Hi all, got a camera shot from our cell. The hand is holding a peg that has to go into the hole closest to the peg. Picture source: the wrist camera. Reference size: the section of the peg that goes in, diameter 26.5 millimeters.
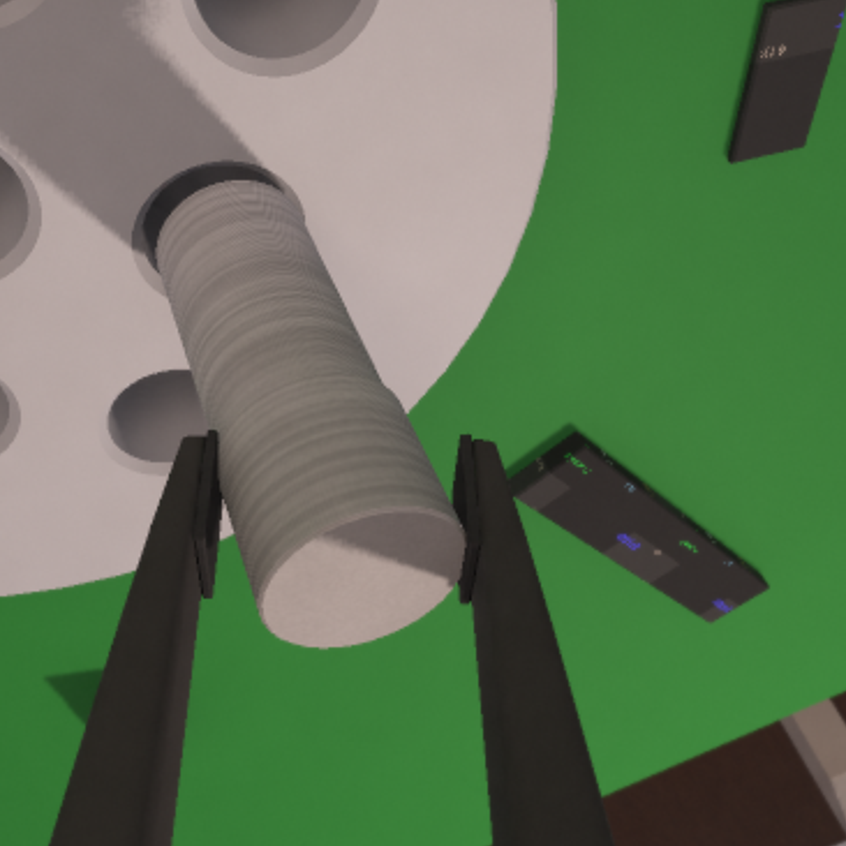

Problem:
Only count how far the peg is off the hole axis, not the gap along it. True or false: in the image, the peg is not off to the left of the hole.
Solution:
True

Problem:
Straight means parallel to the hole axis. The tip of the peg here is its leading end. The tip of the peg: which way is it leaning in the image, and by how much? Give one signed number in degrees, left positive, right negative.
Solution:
3°
